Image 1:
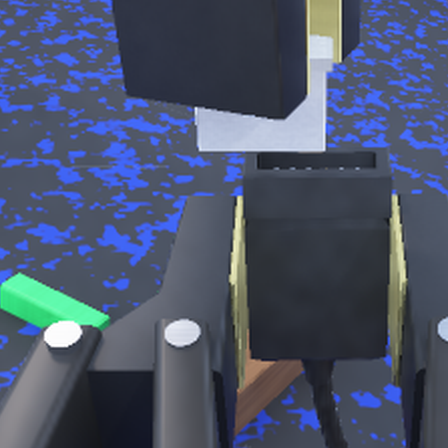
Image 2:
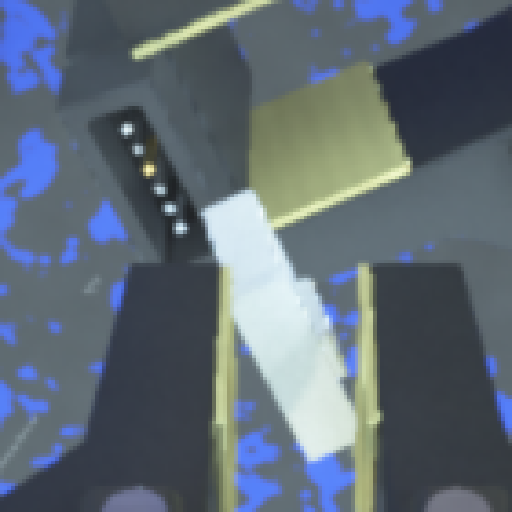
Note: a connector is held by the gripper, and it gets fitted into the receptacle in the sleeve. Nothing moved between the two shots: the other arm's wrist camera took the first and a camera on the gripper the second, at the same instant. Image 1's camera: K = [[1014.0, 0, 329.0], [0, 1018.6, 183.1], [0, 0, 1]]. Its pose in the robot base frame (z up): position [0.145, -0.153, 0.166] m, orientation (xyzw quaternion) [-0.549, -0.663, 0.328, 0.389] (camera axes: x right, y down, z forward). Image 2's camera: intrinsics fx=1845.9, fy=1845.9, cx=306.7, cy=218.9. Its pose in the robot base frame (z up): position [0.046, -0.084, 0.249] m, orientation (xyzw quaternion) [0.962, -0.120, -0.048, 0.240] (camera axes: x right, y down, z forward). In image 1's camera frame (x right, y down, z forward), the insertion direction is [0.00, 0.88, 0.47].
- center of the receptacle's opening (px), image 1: (317, 160)
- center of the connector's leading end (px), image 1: (262, 141)
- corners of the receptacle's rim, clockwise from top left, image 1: (257, 152), (376, 151), (378, 168), (255, 169)
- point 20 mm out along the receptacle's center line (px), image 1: (316, 36)
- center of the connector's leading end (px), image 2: (263, 271)
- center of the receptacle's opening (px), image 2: (153, 189)
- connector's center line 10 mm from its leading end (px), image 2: (284, 332)
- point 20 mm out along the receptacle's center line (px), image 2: (139, 325)
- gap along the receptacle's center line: 7.2 mm
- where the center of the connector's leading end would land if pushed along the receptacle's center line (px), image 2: (264, 224)
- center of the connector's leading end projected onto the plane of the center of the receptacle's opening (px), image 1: (264, 186)

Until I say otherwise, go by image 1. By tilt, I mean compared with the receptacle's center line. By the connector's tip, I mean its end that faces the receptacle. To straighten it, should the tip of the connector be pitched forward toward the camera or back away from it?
The tip should be pitched forward toward the camera.

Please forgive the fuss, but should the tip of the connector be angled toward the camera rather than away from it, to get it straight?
Yes

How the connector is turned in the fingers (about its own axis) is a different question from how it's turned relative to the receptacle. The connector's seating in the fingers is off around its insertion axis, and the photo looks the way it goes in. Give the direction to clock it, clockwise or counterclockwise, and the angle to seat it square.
clockwise, 22°

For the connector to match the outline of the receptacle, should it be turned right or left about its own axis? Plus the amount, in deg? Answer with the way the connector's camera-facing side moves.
0°

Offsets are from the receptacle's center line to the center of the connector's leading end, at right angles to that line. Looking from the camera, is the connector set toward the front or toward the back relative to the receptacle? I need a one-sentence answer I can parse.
It is set toward the front.

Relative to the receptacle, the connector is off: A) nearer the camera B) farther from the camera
A
